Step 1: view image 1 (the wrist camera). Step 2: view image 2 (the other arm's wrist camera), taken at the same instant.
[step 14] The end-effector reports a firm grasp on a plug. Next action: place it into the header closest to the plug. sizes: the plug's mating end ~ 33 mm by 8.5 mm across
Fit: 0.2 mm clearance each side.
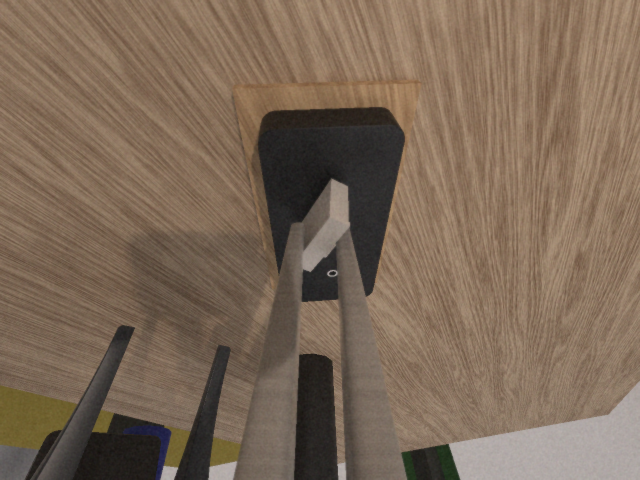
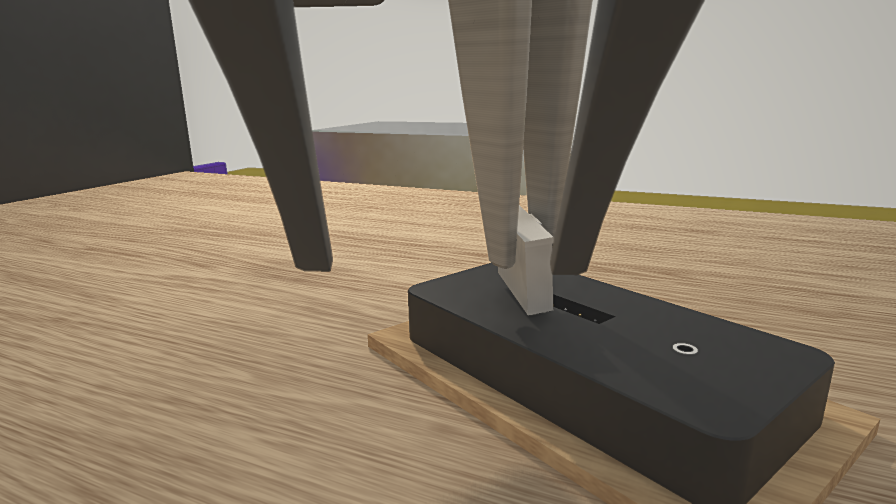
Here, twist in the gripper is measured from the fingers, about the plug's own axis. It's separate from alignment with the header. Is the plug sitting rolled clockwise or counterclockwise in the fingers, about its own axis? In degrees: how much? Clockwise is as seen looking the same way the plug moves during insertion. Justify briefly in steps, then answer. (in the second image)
Across its leading end, its midline runs from [511, 293] to [535, 288]
Square in the fingers, that would run from [515, 295] to [532, 286]
So it's rolled about 28° clockwise
So: 28 degrees clockwise
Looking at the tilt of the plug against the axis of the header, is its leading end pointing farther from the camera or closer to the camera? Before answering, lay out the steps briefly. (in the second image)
If it were straight, the plug would be seen about 69° from end-on
It's seen about 62° from end-on
Its back end leans 69 - 62 = 7° closer to the camera, so its leading end points farther from the camera
So: Farther
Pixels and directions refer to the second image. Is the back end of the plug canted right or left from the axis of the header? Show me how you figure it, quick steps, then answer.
Leading end at [523, 290]
20 mm back along its center line: [521, 237]
If it were straight, that would be at [525, 235]
The difference has a component of 3.6 px left
At about 3.02 px/mm, that's 3.6 / 3.02 = 1.2 mm
Its back end leans asin(1.2 / 20) = 3° that way, so its leading end points right
So: Left
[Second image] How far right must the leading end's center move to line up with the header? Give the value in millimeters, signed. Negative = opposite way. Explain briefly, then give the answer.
Leading end at [523, 290], header at [565, 305]
Gap along the axis ≈ 3.0 mm
Pushed straight in, it lands at [523, 299]
Its miss has a component of 42.7 px left
Scale that way ≈ 2.97 px/mm
Offset = 42.7 / 2.97 = 14.4 mm
So: 14.4
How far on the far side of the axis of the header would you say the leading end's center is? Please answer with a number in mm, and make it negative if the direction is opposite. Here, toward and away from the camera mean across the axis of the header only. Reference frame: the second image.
3.3
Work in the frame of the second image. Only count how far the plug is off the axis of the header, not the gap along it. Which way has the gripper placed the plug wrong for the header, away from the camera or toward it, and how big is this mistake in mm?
Away from the camera, 3.3 mm.
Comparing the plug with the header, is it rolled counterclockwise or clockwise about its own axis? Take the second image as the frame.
Clockwise
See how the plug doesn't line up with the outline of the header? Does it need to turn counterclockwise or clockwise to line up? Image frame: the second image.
counterclockwise
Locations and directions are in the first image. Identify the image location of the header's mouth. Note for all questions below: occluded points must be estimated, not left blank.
[334, 222]
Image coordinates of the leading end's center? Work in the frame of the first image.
[322, 206]
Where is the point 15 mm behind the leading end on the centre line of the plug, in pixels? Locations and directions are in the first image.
[320, 228]
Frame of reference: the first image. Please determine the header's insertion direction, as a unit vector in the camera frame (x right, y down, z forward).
[-0.08, -0.70, 0.71]
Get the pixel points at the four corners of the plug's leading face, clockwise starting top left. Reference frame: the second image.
[498, 273], [520, 269], [553, 311], [528, 316]
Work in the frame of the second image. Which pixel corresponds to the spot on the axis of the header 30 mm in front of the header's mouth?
[570, 218]
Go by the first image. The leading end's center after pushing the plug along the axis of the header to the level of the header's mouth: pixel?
[321, 202]
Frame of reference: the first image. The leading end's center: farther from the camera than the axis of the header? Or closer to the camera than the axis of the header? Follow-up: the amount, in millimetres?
13.9 mm closer
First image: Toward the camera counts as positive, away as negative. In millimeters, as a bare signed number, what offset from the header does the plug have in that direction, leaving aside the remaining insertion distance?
13.9
